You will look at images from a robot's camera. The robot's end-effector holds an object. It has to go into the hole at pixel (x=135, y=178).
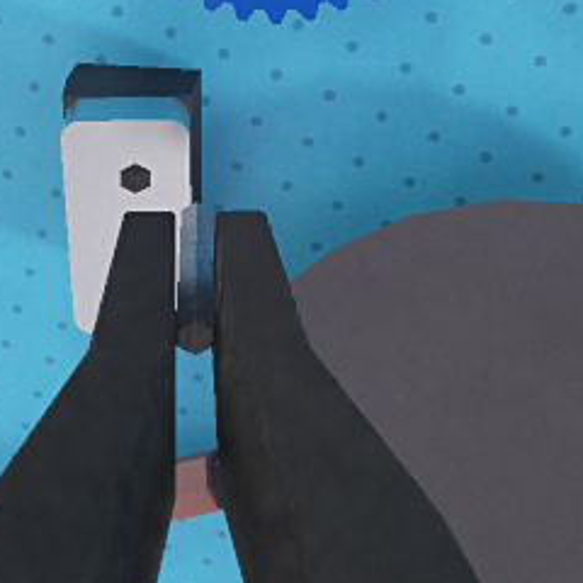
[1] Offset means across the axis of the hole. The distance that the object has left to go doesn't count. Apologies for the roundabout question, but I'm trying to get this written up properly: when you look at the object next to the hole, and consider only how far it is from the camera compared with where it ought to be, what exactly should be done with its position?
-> Move it farther from the camera
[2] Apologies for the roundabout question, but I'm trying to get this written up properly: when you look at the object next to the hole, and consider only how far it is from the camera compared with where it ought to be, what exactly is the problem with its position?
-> It's too close to the camera
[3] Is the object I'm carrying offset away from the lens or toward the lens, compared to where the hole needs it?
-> It's offset toward the lens.
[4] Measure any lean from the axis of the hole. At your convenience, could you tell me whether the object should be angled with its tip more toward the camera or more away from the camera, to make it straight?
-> Toward
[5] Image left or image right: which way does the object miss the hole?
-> Image right
